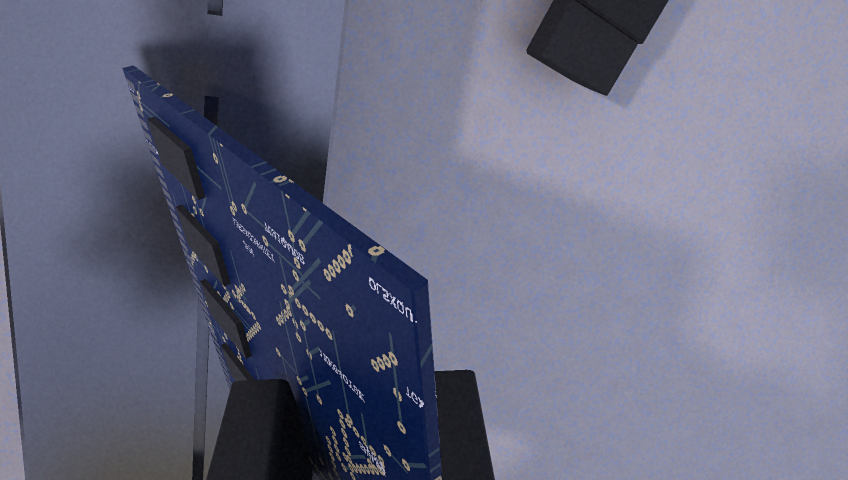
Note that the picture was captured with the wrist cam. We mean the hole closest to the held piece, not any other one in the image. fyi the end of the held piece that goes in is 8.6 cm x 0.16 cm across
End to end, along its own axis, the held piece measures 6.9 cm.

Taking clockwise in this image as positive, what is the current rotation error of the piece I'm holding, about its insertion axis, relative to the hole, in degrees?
-16.9°
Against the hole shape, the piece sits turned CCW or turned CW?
CCW
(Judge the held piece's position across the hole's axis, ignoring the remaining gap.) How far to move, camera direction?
8 mm away from the camera.
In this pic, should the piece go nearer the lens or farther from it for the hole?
Farther
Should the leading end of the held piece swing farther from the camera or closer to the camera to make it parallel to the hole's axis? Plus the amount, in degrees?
farther, 1.2 deg
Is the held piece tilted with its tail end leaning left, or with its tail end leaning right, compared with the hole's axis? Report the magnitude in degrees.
right, 21.5 deg
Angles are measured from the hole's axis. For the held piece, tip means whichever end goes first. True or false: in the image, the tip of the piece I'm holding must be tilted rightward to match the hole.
True
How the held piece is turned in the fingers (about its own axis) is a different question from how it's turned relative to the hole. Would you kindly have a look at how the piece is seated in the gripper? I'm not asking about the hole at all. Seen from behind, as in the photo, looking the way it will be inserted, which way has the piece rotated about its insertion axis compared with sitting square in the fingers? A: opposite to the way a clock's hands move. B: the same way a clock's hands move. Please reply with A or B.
A
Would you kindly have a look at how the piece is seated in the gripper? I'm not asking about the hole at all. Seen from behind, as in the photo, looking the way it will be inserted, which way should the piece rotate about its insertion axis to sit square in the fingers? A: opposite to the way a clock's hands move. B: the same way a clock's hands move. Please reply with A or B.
B
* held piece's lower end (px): (203, 297)
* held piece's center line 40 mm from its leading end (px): (312, 433)
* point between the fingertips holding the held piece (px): (362, 417)
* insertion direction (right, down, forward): [-0.30, -0.41, 0.86]
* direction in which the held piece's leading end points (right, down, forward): [-0.62, -0.40, 0.67]
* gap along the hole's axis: 5 mm
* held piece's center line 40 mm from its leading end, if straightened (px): (200, 453)
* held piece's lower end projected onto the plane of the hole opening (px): (203, 283)
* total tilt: 21.5 deg
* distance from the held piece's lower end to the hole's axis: 8 mm
